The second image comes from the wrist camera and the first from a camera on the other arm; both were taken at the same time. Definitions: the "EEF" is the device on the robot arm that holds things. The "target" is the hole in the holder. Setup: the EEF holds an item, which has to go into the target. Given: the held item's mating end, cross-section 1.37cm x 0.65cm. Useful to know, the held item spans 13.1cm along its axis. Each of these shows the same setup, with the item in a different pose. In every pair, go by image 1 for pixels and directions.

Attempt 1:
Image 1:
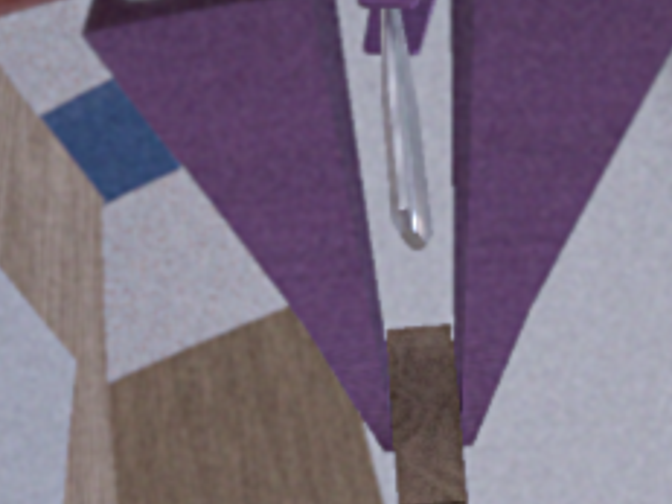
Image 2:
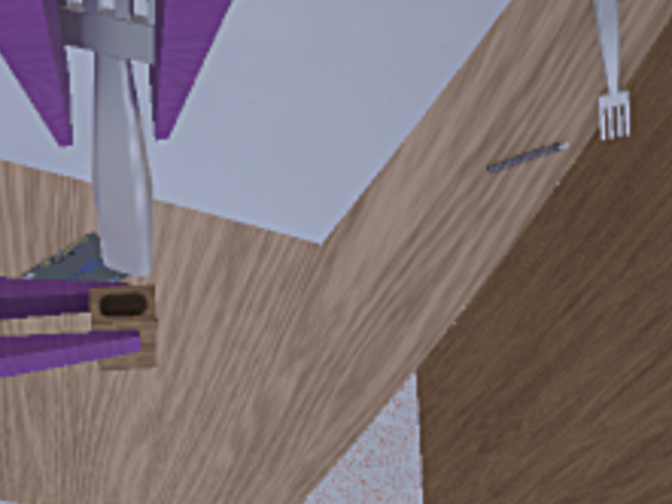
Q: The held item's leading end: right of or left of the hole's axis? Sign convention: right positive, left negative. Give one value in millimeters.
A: 0

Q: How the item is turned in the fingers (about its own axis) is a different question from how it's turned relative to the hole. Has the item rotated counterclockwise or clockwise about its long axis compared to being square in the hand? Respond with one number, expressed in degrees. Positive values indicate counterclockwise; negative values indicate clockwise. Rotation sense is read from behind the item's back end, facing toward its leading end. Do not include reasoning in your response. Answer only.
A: -21
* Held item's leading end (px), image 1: [413, 240]
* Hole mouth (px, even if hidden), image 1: [420, 349]
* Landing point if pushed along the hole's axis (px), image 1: [422, 354]

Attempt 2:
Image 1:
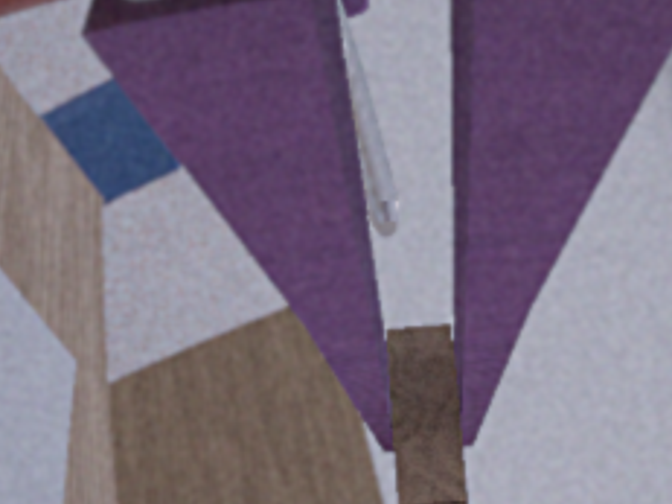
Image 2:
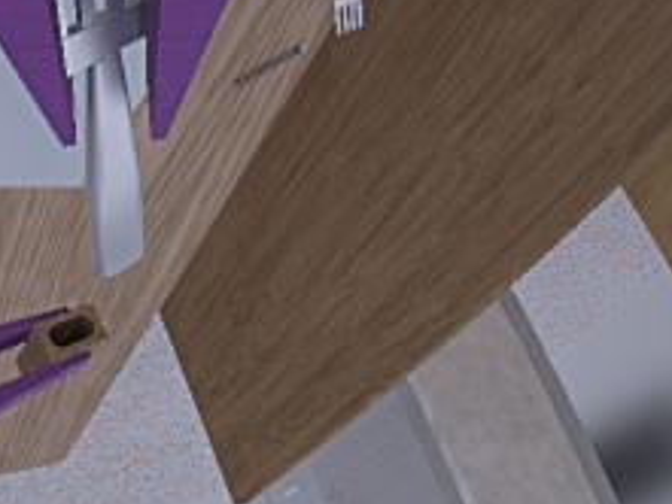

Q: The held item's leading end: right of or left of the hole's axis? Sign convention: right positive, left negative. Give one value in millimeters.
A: -5

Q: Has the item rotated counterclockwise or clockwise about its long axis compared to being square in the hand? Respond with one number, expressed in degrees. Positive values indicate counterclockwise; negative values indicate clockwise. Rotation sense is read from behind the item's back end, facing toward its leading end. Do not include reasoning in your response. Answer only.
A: 29
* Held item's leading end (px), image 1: [388, 229]
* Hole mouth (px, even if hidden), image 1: [420, 349]
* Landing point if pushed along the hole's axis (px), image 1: [397, 371]
